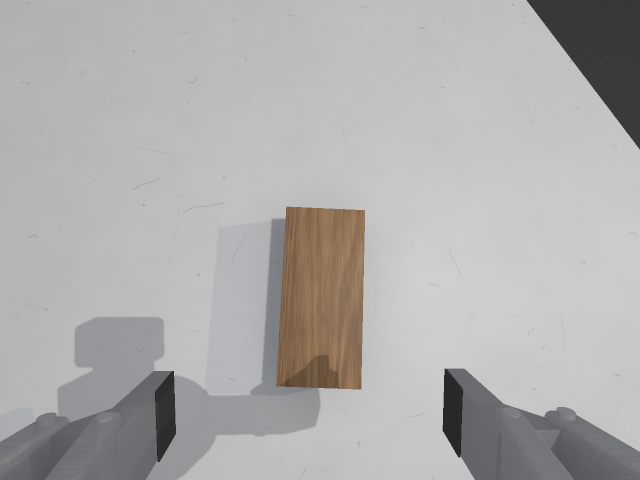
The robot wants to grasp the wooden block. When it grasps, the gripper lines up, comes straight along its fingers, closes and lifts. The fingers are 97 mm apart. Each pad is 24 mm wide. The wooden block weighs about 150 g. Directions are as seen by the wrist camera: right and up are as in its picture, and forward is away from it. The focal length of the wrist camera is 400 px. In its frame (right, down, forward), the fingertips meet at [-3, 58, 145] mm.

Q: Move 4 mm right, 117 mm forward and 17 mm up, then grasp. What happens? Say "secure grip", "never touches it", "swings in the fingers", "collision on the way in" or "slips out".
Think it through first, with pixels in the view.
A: Open fingertips: [245, 304] and [394, 303]
Their height above the table: 46 mm
Way in: clear.
Between the pads: nothing. They close 6 mm short of it.
Answer: never touches it
